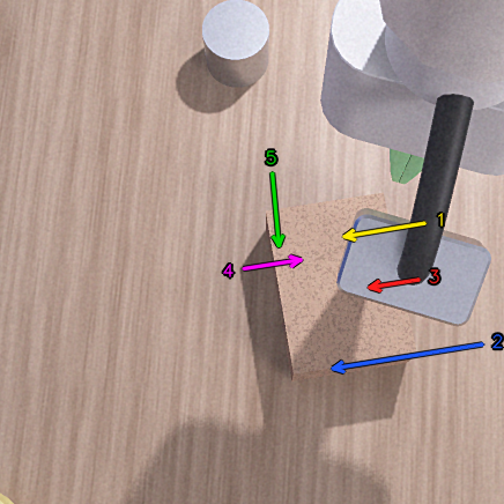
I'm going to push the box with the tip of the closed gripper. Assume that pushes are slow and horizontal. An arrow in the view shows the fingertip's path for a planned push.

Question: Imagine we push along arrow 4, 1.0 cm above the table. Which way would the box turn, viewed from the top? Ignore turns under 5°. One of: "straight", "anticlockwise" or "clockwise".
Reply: clockwise
